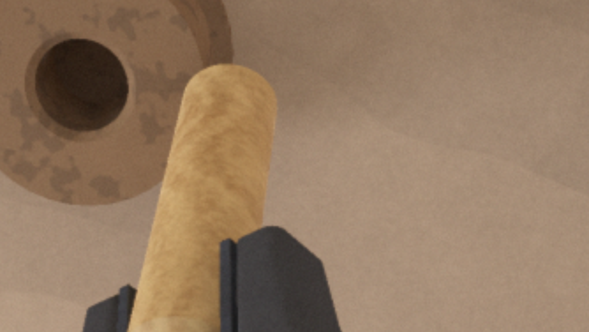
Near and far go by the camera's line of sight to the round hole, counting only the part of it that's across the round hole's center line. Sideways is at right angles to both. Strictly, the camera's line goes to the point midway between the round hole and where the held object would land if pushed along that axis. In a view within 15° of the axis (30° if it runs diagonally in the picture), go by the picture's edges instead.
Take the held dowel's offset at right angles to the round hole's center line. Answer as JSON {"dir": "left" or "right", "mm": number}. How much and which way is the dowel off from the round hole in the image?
{"dir": "right", "mm": 13.1}
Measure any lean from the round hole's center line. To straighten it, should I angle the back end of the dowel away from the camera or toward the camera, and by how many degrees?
Toward the camera, 19 degrees
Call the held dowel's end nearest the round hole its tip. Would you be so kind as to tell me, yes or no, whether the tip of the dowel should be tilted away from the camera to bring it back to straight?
Yes
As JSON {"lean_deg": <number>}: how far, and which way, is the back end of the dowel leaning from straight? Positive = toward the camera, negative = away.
{"lean_deg": -19}
